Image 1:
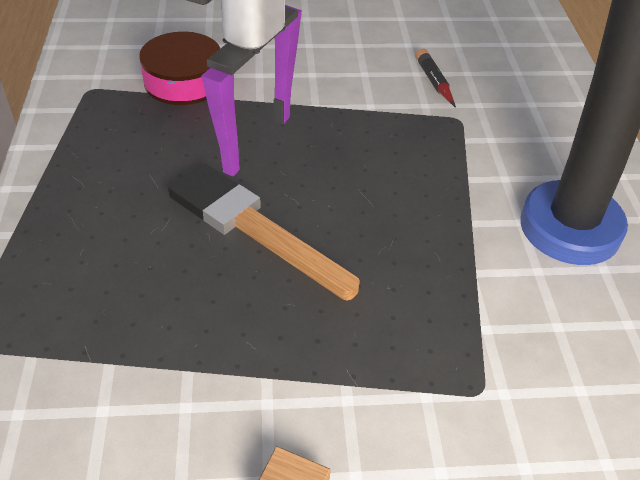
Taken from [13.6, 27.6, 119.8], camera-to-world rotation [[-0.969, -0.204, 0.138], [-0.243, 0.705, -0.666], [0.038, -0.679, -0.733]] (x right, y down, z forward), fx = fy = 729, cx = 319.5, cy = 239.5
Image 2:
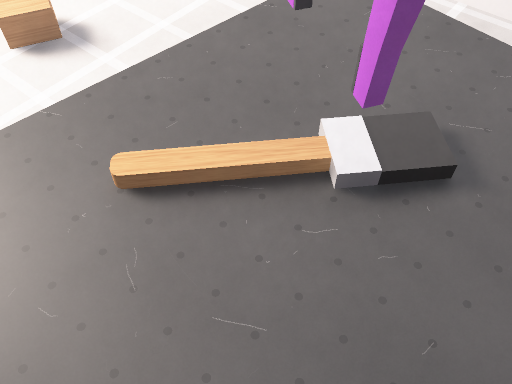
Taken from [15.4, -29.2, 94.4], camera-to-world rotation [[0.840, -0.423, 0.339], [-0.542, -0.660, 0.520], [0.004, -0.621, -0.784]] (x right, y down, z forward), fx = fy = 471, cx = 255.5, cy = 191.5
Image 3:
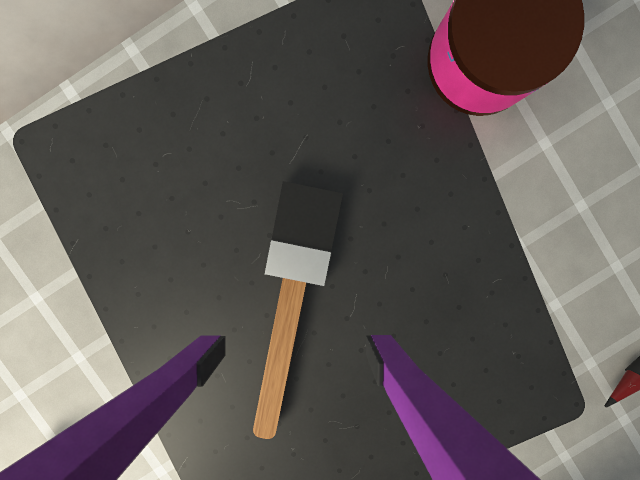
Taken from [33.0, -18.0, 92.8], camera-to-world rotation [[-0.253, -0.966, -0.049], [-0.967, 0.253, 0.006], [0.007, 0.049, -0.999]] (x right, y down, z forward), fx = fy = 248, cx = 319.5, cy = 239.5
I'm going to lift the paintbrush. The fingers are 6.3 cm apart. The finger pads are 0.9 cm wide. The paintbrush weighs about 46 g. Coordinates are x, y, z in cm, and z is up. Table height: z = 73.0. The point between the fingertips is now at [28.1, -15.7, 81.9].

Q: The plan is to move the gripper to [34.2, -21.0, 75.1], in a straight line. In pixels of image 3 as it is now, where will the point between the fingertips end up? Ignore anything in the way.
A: [355, 199]

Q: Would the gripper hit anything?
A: No.

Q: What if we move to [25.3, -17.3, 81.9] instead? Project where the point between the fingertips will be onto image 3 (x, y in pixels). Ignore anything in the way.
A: [347, 395]

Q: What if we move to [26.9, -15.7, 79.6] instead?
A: [305, 345]

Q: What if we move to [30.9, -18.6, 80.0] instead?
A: [341, 263]

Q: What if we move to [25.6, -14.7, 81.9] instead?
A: [289, 403]
